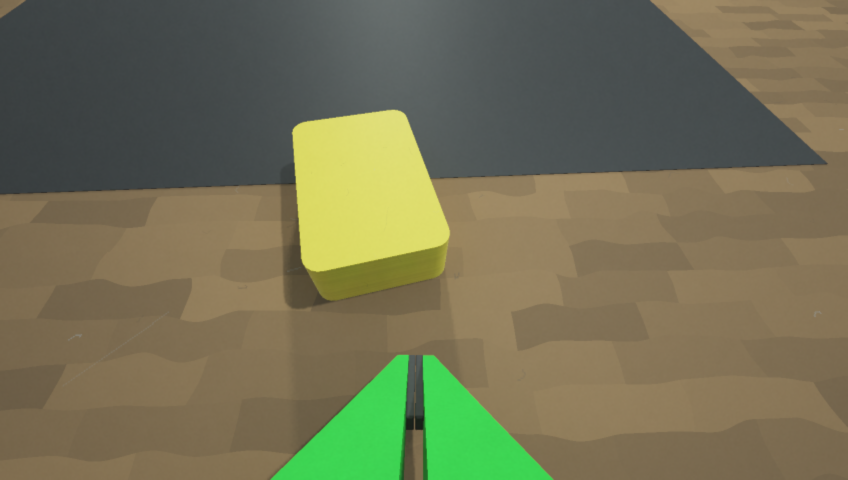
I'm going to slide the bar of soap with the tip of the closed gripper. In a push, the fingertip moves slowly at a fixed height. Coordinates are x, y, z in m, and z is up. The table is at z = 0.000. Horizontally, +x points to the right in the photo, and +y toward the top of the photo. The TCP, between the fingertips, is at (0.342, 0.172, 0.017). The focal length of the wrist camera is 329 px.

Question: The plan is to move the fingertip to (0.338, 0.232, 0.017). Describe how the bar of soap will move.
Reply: It slides, and turns counterclockwise by about 10° (seen from above).

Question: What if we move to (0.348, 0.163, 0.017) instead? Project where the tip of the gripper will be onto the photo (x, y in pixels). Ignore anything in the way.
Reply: (434, 388)

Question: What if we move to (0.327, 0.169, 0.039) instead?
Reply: (359, 349)
